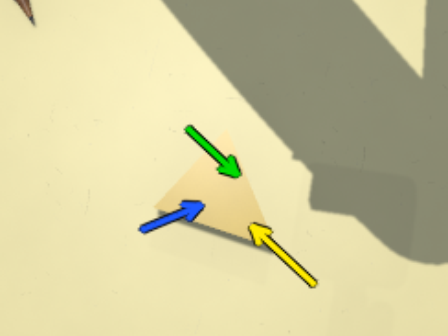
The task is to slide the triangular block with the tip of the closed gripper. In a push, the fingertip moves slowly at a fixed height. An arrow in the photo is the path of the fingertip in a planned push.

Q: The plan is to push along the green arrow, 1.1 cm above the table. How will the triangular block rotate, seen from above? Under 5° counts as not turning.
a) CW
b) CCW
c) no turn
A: a
